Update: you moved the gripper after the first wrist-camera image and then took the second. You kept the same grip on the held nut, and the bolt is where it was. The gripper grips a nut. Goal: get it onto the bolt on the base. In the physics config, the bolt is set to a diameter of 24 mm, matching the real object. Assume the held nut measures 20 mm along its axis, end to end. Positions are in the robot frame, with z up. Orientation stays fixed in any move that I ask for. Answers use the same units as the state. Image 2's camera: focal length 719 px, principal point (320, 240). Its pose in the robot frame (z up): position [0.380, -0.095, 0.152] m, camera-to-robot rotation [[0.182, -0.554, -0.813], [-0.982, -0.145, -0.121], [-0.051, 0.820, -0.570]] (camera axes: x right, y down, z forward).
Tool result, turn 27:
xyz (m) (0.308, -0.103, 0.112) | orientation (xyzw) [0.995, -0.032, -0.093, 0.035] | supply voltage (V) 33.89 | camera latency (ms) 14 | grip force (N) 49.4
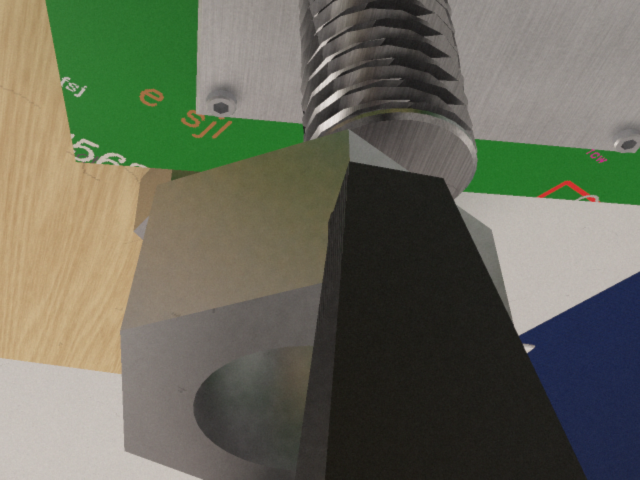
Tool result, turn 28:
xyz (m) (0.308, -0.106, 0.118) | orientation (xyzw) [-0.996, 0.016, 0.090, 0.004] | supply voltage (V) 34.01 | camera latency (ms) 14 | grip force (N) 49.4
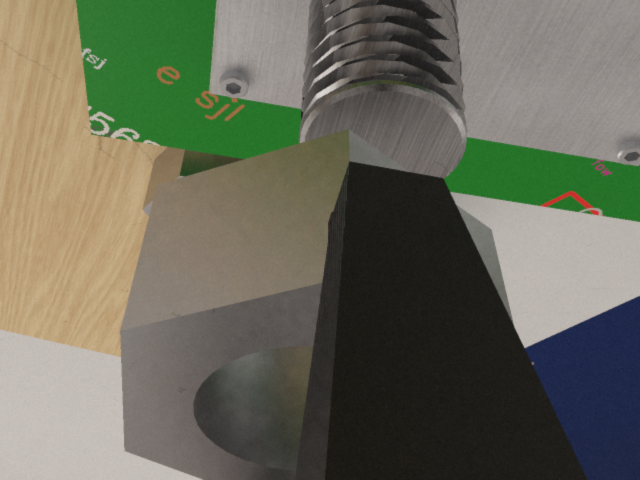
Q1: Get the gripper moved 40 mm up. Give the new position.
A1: (0.308, -0.106, 0.158)
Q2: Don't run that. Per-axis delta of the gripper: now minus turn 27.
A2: (0.000, -0.003, 0.006)
